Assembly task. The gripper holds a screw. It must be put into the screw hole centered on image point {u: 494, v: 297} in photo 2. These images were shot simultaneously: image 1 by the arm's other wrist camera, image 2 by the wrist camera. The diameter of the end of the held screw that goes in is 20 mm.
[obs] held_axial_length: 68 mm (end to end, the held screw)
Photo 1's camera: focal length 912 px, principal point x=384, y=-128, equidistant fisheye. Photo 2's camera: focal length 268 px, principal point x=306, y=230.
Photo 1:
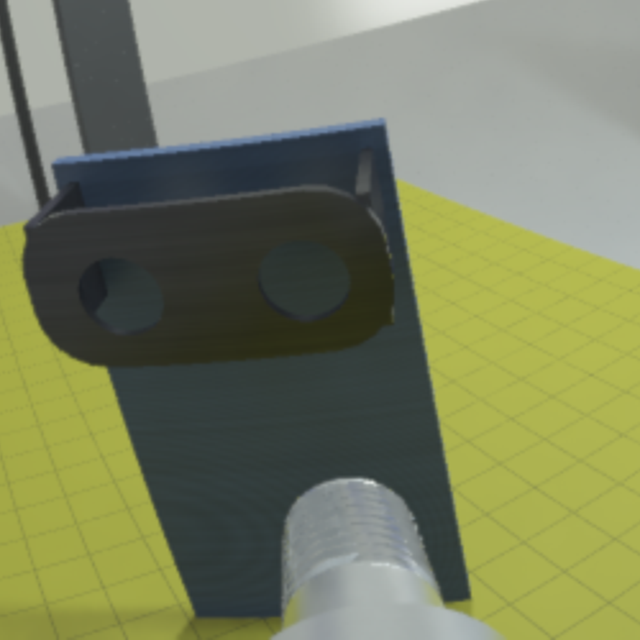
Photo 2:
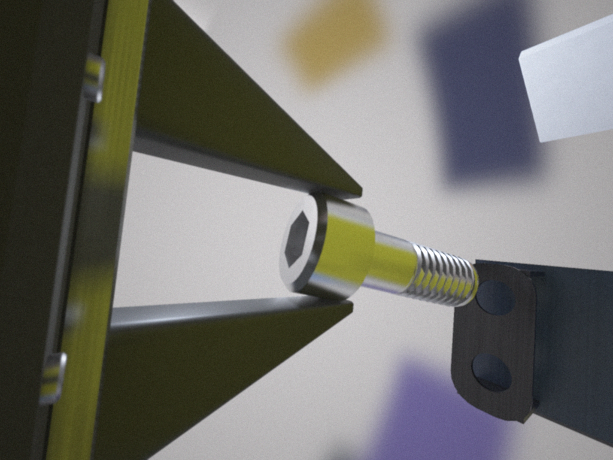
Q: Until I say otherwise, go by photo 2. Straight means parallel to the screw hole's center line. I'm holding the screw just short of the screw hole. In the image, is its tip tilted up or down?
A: Down
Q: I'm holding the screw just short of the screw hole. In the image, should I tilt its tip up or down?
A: Up
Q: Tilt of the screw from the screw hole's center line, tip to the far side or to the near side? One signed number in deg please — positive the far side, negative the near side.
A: -13
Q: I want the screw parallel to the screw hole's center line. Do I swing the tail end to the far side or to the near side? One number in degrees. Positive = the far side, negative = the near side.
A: -13
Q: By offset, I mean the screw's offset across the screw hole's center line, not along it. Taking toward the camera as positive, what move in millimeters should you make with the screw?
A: -12 mm
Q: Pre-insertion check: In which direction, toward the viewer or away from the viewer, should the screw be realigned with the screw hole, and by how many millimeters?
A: Away from the viewer, 12 mm
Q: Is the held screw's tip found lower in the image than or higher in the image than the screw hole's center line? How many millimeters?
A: 9 mm higher
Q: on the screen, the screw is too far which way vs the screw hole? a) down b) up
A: b
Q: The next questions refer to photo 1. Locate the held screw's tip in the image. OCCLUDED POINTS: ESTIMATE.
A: x=348, y=532
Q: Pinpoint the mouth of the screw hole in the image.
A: x=303, y=281
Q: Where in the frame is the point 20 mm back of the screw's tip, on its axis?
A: x=358, y=591
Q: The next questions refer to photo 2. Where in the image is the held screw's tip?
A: x=455, y=281
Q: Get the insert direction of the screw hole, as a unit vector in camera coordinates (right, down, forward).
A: [0.78, 0.10, 0.61]
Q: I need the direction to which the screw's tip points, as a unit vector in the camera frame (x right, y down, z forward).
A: [0.90, 0.26, 0.36]
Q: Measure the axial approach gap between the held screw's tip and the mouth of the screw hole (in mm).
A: 76
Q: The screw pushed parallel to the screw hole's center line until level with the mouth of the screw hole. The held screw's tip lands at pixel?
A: x=514, y=279
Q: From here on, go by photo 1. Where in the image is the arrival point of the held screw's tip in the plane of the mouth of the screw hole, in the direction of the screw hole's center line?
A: x=364, y=311
